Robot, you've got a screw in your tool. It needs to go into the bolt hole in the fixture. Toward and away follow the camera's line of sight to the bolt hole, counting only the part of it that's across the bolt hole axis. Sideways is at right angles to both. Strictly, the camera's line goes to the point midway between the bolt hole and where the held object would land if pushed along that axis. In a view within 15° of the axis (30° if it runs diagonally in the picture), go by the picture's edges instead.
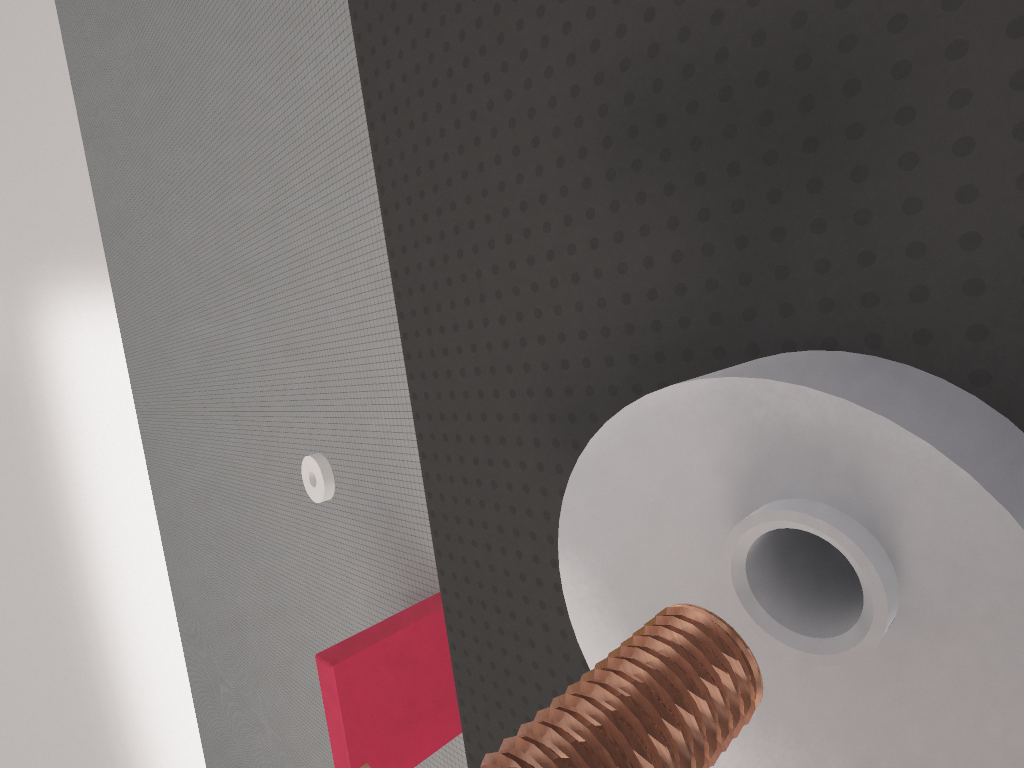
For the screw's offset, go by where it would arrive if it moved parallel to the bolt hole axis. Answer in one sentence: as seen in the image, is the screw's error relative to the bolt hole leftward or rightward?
Its error is leftward.

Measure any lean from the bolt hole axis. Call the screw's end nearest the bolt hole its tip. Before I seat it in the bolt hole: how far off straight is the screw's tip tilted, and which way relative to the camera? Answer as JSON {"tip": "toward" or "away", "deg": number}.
{"tip": "toward", "deg": 6}

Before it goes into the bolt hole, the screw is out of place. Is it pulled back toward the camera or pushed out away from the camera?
Pushed out

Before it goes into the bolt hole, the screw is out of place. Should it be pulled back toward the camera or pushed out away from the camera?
Pulled back

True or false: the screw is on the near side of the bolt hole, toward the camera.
False
